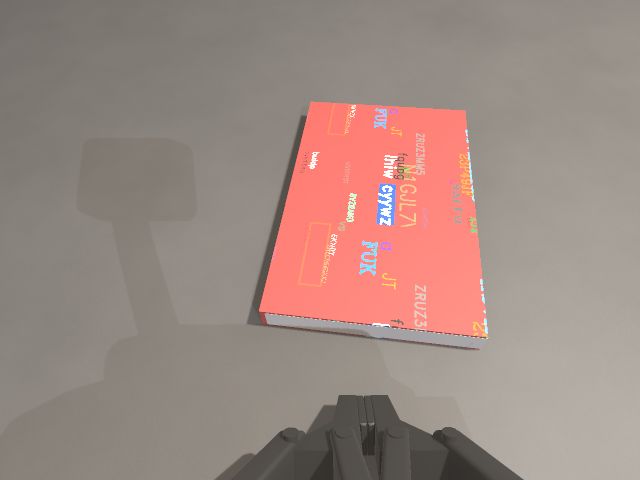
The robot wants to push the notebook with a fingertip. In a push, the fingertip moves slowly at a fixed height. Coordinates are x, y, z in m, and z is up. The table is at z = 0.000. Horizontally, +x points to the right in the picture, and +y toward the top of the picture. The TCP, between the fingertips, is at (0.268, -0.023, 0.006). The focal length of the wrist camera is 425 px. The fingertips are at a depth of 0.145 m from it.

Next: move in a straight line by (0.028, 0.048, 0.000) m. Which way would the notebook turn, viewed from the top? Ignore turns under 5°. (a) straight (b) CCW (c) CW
b
